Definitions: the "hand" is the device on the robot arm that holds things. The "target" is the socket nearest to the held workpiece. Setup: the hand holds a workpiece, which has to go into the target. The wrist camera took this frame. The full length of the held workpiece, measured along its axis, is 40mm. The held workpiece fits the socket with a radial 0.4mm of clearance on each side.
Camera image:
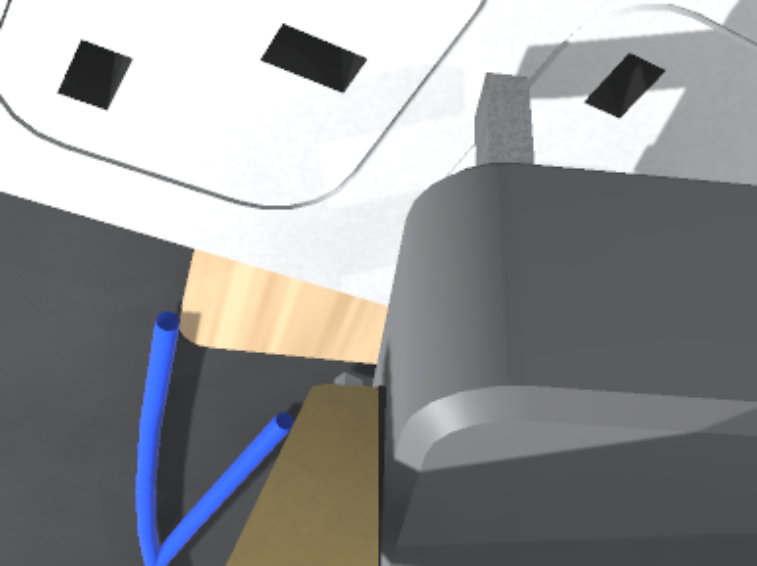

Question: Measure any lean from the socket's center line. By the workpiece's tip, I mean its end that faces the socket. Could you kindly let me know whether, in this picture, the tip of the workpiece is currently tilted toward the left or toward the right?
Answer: The tip is tilted toward the right.

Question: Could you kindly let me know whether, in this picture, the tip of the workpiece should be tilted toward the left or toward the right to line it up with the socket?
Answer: The tip should be tilted toward the left.

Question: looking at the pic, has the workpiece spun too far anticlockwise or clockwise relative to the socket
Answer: anticlockwise

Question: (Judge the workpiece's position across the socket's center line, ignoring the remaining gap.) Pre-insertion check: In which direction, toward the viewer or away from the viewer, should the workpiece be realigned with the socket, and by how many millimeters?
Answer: Away from the viewer, 6 mm

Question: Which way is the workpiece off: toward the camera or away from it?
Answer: Toward the camera, 6 mm.

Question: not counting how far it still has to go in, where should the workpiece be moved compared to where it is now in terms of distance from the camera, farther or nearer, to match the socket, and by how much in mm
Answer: farther, 6 mm

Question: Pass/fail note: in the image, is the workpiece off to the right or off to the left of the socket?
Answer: Off to the left

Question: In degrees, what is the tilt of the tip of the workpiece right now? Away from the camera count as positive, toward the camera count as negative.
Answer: -2.2°

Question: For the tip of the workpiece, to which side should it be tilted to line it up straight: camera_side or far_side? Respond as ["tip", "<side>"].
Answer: ["tip", "far_side"]
